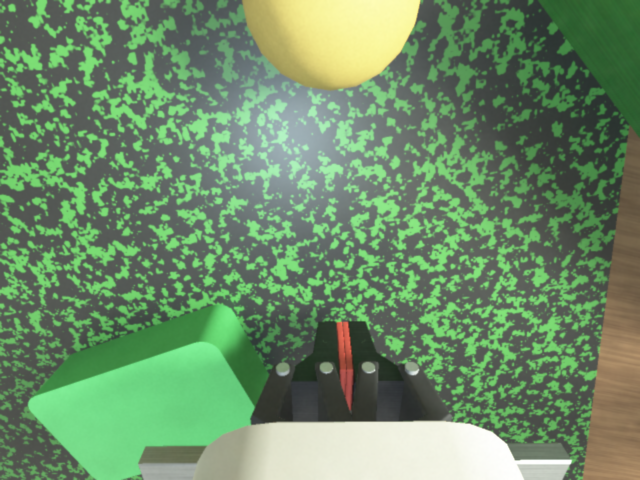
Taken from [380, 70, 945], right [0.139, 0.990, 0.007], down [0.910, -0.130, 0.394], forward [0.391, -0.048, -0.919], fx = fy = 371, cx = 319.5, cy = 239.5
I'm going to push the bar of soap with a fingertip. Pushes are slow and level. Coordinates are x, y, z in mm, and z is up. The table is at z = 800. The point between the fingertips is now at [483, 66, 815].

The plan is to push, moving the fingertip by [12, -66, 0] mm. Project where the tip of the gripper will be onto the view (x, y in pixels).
[200, 379]

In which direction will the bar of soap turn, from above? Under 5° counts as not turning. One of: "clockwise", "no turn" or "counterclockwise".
no turn
